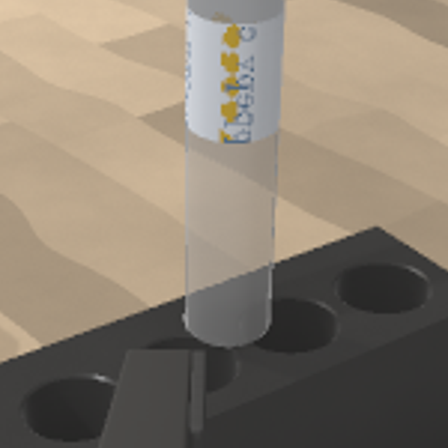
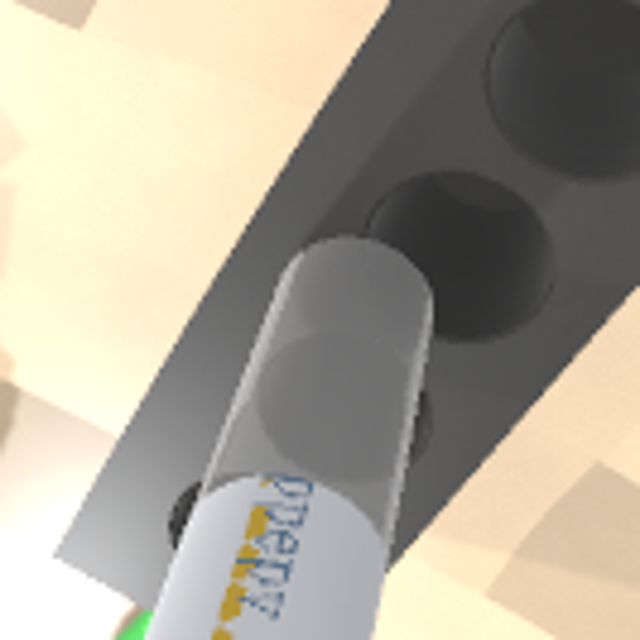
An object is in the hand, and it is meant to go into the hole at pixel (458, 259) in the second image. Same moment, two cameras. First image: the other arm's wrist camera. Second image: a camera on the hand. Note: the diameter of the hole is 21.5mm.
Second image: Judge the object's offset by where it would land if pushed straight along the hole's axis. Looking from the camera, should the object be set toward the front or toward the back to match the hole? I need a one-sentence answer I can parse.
It should be set toward the front.

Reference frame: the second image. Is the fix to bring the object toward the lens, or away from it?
Toward the lens, 9.7 mm.

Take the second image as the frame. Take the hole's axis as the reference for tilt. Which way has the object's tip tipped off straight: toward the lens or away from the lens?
Toward the lens, by 2°.

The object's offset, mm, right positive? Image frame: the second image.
-9.2 mm

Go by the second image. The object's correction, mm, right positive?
9.2 mm

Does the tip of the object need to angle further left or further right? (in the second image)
Further right

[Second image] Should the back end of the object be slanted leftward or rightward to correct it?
It should be slanted leftward.

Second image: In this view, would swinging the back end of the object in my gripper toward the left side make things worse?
No
